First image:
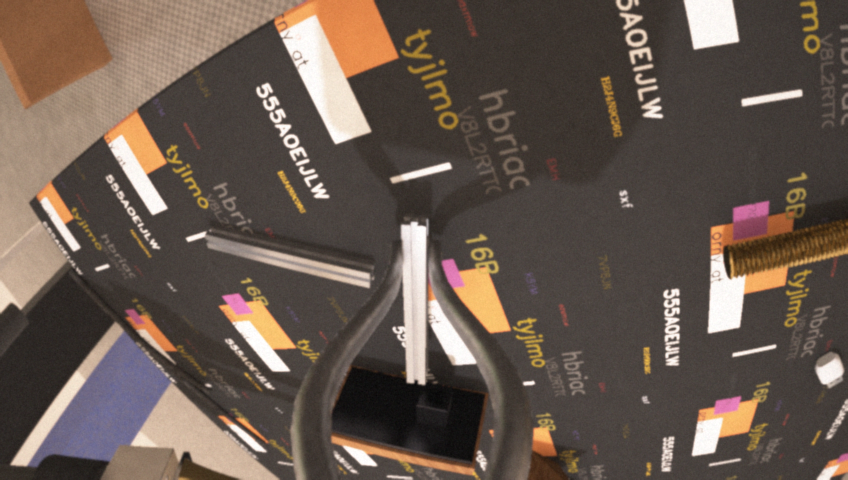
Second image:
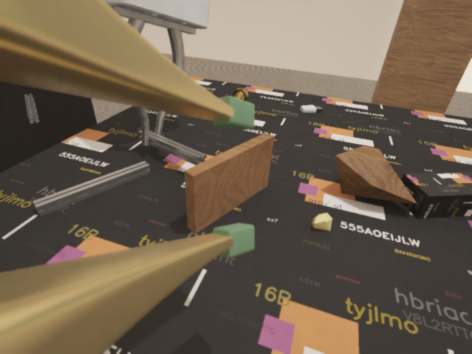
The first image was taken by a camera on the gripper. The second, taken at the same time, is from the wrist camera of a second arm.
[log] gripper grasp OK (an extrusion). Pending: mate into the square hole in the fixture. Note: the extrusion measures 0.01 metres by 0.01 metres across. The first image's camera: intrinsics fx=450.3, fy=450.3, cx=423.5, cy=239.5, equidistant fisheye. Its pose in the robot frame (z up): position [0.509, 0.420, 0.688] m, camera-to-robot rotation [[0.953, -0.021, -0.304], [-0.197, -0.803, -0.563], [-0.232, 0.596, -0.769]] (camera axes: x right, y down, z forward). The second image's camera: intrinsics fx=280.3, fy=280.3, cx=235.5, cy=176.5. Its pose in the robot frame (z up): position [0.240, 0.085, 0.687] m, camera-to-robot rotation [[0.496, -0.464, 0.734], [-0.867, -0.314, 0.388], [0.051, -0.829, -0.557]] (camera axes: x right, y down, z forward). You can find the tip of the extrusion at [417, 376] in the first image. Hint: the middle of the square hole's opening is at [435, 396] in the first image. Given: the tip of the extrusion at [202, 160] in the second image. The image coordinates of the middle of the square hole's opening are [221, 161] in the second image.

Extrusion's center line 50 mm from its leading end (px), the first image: [416, 311]
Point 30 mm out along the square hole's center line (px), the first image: [437, 366]
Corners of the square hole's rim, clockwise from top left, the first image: [428, 387], [445, 390], [442, 405], [424, 401]
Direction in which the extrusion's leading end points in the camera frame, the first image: [0.00, 0.83, 0.55]
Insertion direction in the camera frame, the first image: [-0.02, 0.79, 0.62]
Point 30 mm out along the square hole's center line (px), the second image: [200, 149]
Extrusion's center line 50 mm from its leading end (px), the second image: [170, 146]
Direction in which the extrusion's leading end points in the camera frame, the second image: [0.76, 0.34, -0.55]
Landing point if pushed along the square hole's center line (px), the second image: [212, 166]
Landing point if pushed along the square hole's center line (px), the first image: [417, 390]

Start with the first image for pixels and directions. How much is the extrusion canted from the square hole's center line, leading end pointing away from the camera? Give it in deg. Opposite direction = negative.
-4

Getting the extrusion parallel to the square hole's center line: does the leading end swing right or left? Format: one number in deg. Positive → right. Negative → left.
-1

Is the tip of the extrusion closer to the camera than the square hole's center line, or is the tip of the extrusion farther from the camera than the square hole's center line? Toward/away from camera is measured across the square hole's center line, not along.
Farther

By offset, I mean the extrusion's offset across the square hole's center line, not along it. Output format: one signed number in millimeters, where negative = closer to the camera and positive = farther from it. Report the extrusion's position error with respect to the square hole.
3.6

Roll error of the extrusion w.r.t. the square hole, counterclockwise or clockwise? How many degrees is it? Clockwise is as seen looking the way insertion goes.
Counterclockwise, 5 deg

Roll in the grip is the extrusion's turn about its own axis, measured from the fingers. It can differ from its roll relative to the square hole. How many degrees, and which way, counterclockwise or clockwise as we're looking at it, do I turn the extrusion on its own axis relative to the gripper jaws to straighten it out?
9 degrees counterclockwise

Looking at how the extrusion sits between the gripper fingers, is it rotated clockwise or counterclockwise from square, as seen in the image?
Clockwise

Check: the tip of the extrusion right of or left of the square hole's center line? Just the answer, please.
Left

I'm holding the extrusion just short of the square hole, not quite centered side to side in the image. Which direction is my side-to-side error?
Leftward.
